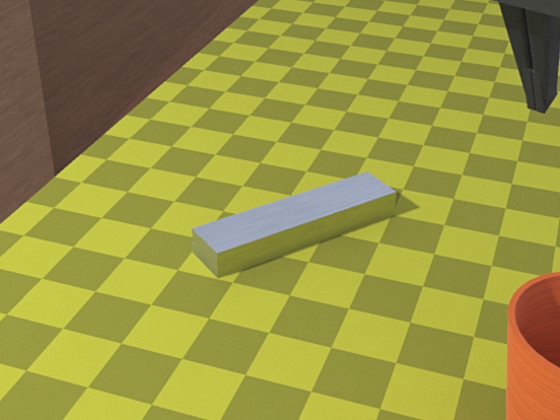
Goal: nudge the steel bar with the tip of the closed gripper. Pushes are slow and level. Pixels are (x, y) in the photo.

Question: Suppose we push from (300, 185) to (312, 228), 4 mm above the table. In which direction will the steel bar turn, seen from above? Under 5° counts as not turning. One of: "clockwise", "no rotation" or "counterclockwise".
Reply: clockwise
